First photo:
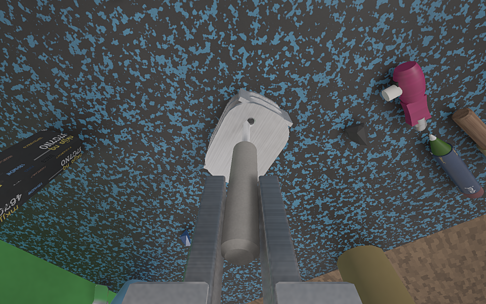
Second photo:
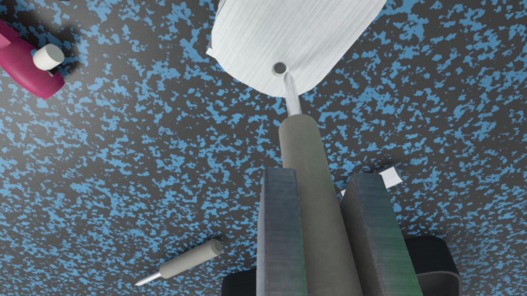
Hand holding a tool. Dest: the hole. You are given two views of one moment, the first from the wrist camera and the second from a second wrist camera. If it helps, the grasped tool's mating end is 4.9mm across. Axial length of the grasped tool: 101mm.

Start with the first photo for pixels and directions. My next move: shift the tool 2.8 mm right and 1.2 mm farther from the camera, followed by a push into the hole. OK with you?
No. Tilt the tool's tail end 3° right, pivoting on its tip. Then make that move, and guide it straight in.
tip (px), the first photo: (246, 120)
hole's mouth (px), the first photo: (250, 121)
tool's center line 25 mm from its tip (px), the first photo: (245, 138)
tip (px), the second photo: (286, 72)
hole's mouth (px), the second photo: (280, 69)
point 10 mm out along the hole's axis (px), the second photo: (281, 82)
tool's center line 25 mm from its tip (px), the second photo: (293, 105)
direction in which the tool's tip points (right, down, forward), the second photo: [-0.04, -0.64, 0.77]
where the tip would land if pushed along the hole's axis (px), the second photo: (286, 72)
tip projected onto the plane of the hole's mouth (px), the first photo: (246, 120)
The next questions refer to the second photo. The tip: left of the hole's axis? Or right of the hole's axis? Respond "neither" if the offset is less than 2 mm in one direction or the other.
right
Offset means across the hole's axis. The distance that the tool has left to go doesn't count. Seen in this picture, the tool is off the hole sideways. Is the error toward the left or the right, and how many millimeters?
Toward the right, 2.7 mm
